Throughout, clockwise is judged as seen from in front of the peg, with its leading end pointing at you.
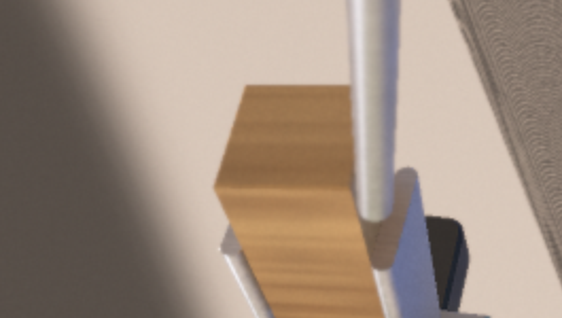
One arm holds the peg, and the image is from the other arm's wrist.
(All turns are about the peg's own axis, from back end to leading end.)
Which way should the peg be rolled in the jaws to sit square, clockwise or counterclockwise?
Clockwise
